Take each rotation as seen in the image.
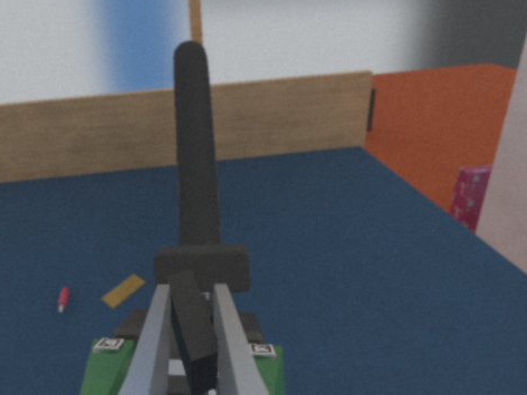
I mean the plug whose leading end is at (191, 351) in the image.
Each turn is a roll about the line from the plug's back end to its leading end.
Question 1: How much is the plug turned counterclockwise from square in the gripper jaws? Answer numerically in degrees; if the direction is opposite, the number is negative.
+18
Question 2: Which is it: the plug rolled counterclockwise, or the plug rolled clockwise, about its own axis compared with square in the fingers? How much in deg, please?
18° counterclockwise
